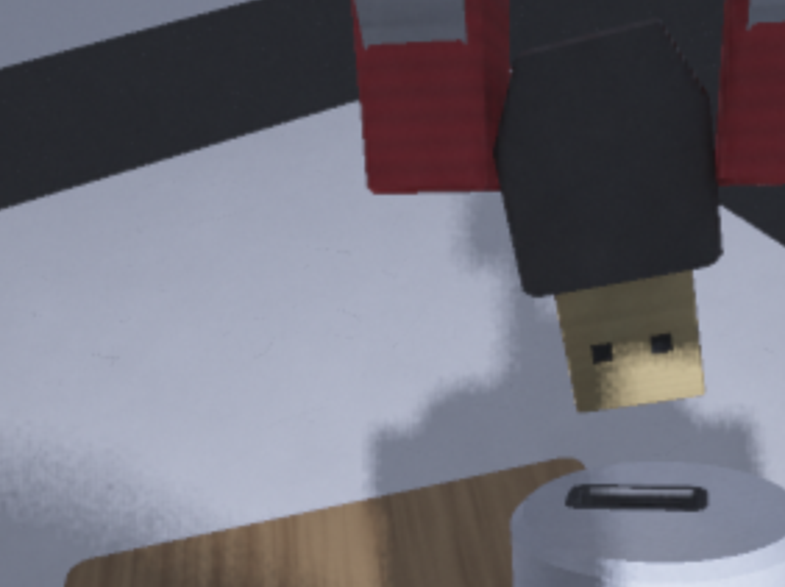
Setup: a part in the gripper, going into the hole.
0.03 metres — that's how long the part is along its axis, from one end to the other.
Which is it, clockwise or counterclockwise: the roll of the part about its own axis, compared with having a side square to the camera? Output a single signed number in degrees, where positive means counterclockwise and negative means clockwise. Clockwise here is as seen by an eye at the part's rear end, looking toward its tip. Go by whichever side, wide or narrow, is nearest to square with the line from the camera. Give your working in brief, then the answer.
Across its tip, its midline runs from (578,404) to (705,386)
Square to the camera, that would run from (578,407) to (704,384)
So it's rolled about 5° clockwise
So: -5
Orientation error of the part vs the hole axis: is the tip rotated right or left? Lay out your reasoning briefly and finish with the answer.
Tip at (640,395)
20 mm back along its center line: (607,174)
If it were straight, that would be at (643,164)
The difference has a component of 35.0 px left
At about 12.07 px/mm, that's 35.0 / 12.07 = 2.9 mm
Its rear end leans asin(2.9 / 20) = 8° that way, so its tip points right
So: right
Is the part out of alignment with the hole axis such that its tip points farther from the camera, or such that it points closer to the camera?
farther
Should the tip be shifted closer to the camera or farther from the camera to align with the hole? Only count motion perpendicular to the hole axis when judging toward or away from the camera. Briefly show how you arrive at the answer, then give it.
Tip at (640,395), hole at (636,497)
Gap along the axis ≈ 12.4 mm
Pushed straight in, it lands at (639,516)
Its miss has a component of 19.4 px closer to the camera
Scale that way ≈ 3.53 px/mm
Offset = 19.4 / 3.53 = 5.5 mm
So: farther
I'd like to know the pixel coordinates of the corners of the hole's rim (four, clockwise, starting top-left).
(580,487), (697,490), (696,507), (574,504)
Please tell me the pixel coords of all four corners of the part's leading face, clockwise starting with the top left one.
(580,394), (704,376), (706,396), (576,415)
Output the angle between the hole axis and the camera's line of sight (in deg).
69 degrees
